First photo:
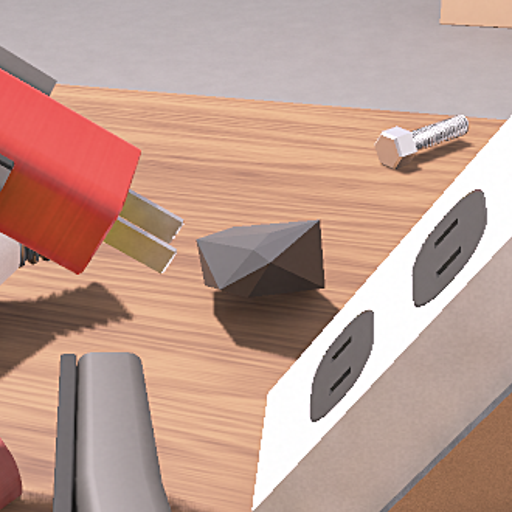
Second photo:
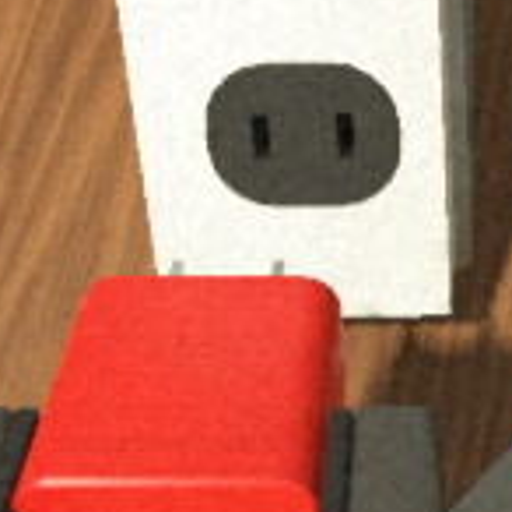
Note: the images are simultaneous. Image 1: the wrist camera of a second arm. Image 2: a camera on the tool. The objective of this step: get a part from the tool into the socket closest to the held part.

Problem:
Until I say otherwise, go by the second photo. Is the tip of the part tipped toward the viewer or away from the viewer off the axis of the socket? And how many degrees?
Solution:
Toward, 1°
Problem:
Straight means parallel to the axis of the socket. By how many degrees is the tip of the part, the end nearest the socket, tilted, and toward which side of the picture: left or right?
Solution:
3° to the left
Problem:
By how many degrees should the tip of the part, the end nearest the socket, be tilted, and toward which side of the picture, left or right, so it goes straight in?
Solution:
3° to the right
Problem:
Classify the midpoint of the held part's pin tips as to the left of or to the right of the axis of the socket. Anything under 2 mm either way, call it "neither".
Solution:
Left
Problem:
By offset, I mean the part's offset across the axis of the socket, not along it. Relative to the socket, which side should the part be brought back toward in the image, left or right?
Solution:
Right
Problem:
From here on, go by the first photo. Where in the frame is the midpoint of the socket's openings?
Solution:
(340, 364)
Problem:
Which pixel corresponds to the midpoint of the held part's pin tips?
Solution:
(173, 247)
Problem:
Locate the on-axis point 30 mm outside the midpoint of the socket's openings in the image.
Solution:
(225, 292)
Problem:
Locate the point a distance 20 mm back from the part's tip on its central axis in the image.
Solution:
(92, 201)
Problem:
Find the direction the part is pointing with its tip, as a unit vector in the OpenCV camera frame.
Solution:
[0.87, 0.47, 0.15]
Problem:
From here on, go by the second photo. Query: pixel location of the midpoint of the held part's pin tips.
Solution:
(230, 280)
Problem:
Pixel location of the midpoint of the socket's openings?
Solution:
(303, 137)
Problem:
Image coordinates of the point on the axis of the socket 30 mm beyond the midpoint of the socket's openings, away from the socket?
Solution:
(277, 230)
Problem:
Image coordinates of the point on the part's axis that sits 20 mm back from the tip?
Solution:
(212, 369)
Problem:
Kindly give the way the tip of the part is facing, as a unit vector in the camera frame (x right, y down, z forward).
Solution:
[0.00, -0.58, 0.82]
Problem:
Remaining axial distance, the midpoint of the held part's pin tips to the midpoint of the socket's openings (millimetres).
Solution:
44.2 mm
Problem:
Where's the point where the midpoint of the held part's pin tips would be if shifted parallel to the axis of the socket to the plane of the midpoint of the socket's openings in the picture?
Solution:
(275, 135)
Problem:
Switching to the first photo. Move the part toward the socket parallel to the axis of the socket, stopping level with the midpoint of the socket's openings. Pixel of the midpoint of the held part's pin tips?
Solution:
(342, 353)
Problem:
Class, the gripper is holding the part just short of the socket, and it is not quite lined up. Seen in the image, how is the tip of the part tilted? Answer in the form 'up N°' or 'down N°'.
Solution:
up 3°
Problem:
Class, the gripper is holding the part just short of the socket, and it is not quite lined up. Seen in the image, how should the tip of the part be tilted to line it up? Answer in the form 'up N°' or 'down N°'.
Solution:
down 3°
